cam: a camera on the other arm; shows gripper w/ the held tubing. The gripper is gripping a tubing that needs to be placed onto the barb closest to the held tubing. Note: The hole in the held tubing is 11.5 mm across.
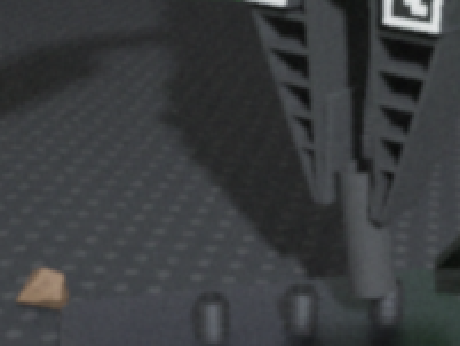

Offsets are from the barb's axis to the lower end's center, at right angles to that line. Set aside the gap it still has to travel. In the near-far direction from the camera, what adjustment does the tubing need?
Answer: Move it farther from the camera.
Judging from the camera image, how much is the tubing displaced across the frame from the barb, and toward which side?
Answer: 5 mm toward the left
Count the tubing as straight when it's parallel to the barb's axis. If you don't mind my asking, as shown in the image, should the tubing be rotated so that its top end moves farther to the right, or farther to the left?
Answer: Its top end should move 8° farther to the right.
